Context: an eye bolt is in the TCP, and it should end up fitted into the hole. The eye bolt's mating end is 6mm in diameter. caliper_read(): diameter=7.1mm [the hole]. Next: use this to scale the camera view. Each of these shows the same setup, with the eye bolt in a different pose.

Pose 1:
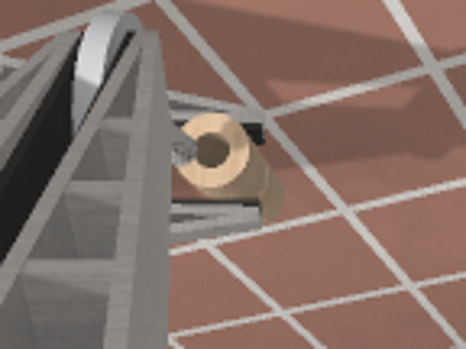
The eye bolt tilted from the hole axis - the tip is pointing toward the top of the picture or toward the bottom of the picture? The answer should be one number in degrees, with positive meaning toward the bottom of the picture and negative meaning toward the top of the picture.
-2.3

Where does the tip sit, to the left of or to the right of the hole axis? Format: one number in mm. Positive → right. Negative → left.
-3.1

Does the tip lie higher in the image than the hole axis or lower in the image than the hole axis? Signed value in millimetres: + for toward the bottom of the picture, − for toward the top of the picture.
2.5

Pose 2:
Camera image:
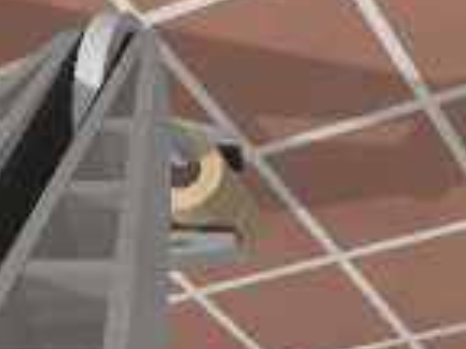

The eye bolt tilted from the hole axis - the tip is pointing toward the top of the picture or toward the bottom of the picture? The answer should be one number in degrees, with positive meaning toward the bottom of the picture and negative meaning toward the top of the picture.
-6.2

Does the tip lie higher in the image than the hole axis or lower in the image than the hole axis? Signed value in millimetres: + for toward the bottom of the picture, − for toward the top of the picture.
-3.3

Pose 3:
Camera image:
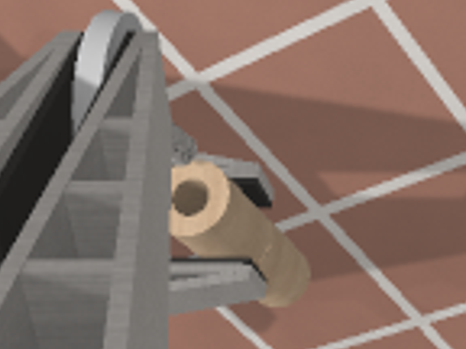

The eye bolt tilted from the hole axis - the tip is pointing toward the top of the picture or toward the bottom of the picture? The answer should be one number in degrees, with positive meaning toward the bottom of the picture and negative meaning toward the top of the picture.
-12.3

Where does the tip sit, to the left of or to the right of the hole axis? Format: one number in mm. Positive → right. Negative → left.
-0.8

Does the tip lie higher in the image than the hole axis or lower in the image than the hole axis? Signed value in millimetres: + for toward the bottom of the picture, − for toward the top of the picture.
-7.4

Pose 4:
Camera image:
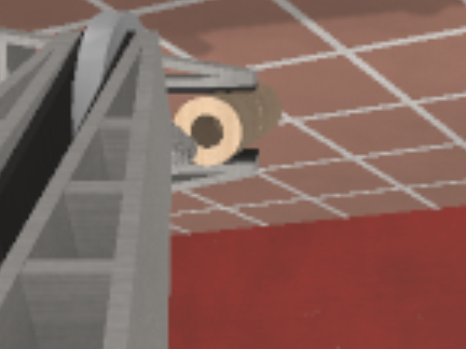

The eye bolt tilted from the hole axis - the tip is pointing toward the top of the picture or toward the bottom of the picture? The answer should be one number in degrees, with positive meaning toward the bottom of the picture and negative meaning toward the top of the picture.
16.6

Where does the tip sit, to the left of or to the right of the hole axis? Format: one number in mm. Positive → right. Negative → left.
2.1

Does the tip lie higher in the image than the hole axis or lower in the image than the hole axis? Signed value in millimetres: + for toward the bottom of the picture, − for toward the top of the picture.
0.3

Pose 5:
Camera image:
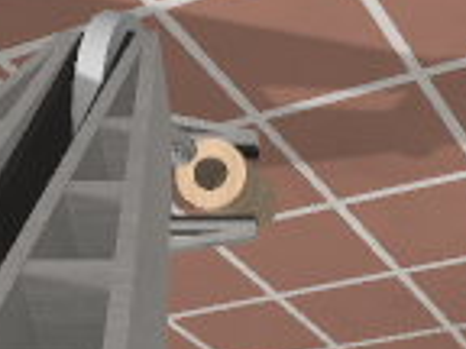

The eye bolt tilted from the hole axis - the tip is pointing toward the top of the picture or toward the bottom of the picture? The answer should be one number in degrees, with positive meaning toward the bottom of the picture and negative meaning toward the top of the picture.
0.0

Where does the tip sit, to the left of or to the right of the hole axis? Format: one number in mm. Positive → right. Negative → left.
0.0

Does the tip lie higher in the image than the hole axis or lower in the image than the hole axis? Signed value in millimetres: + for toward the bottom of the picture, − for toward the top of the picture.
0.0

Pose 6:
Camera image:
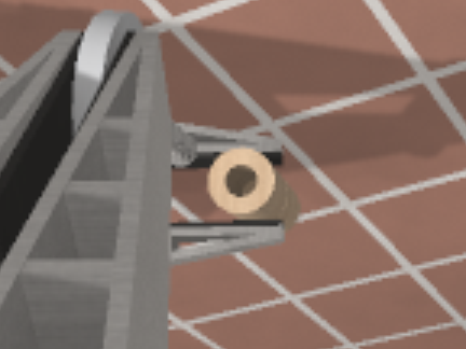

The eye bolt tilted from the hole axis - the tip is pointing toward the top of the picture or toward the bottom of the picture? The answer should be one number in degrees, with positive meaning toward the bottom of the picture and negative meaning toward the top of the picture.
0.0

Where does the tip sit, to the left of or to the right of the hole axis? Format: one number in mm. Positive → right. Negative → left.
-4.4

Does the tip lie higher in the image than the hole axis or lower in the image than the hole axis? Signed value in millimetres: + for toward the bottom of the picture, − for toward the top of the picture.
0.1
